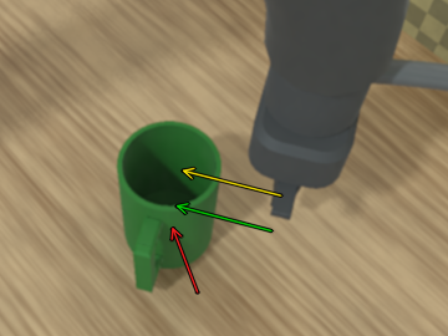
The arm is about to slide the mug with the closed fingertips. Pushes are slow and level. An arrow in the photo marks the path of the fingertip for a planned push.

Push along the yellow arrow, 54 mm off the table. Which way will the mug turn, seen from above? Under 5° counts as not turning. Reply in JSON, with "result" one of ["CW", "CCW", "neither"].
{"result": "CCW"}
